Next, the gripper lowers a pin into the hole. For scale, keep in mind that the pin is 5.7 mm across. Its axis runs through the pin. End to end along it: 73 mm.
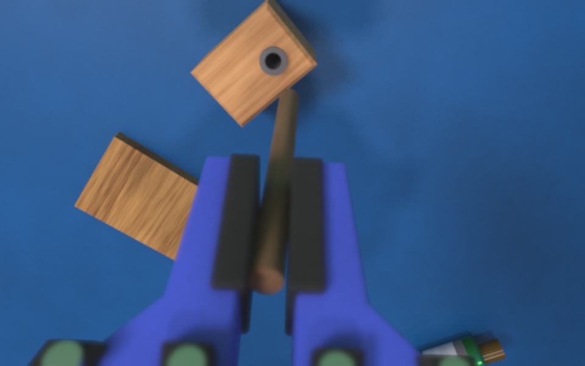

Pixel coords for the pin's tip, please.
[289, 98]
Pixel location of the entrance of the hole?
[273, 61]
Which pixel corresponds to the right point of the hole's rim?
[281, 61]
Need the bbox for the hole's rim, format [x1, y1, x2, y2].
[265, 53, 281, 69]
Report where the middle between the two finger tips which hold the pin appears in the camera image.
[275, 184]
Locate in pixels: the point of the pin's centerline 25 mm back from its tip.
[284, 138]
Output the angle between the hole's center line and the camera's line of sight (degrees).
12
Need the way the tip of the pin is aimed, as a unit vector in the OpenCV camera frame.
[0.04, -0.55, 0.84]
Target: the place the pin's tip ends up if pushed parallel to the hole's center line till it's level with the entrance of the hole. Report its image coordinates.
[290, 65]
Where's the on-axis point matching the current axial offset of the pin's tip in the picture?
[267, 92]
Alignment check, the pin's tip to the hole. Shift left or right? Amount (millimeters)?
6.3 mm left
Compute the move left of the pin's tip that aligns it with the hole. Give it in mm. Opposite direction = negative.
6.3
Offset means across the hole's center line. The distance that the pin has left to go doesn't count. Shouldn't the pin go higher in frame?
Yes
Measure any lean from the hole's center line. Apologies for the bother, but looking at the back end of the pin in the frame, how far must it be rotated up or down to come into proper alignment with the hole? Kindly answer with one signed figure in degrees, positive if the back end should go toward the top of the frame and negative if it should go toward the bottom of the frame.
+7°
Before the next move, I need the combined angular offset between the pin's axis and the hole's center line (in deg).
7
